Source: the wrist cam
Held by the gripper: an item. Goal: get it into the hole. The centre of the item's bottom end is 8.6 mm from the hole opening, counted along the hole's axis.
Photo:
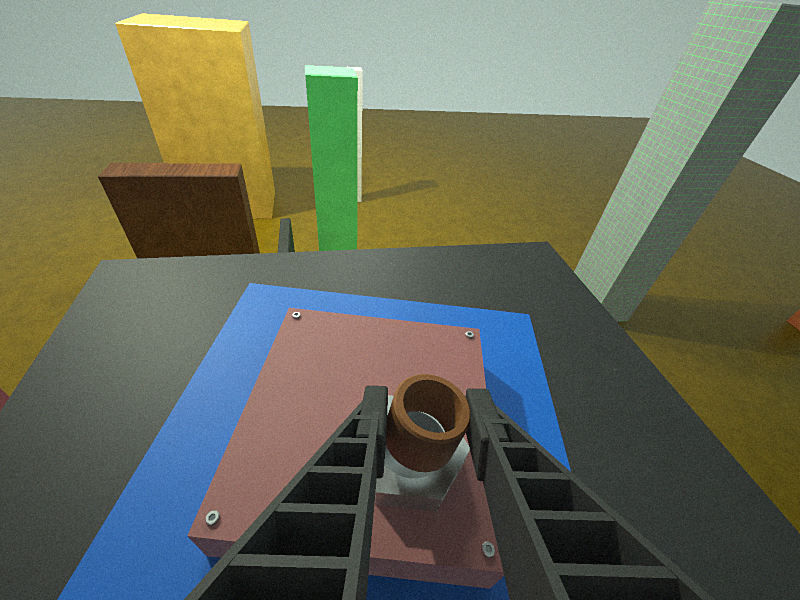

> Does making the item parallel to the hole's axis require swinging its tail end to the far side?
No
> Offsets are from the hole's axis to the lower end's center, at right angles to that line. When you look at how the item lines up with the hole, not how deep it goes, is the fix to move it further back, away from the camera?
Yes
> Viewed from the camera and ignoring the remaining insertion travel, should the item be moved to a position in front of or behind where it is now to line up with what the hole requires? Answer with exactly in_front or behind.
behind
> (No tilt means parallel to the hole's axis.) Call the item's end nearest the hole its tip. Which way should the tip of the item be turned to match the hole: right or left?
Right
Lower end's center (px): x=419, y=435
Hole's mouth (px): x=411, y=442
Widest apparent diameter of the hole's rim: 72 px
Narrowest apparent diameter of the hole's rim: 66 px
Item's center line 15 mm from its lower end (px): x=430, y=410
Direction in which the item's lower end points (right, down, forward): [-0.20, 0.76, 0.62]
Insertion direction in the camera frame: [-0.08, 0.74, 0.67]
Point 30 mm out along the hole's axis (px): x=421, y=393
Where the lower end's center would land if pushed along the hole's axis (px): x=416, y=447
